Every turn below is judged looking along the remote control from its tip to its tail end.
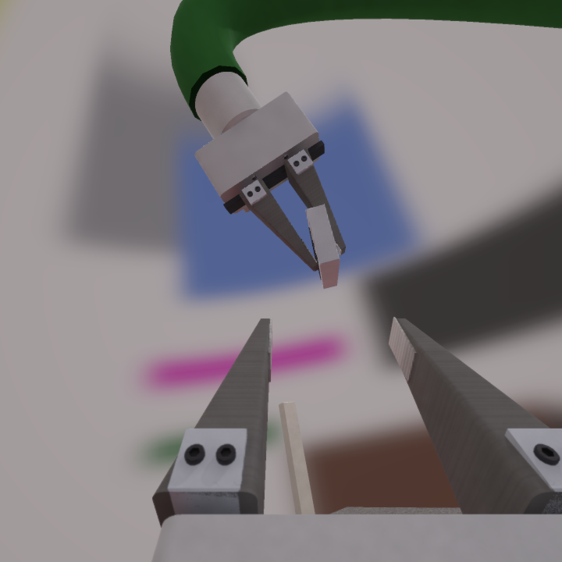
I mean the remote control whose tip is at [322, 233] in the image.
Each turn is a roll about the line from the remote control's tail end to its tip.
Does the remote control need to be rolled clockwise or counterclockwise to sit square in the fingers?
counterclockwise
